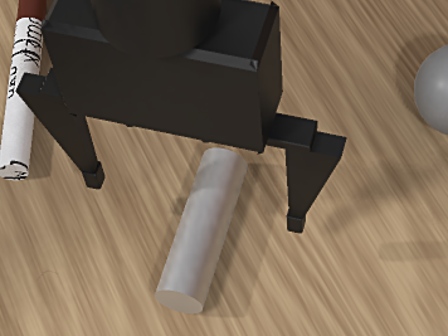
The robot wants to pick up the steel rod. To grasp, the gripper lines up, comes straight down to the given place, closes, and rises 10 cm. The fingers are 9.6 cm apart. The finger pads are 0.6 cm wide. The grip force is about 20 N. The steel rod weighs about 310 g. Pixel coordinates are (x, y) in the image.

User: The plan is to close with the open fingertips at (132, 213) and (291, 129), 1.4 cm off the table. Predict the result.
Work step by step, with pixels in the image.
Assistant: Way in: clear.
The fingers overlap it by 1.0 cm from their tips.
They meet a corner or a slope.
That's too steep for friction to hold.
Answer: It slips out as the fingers close.
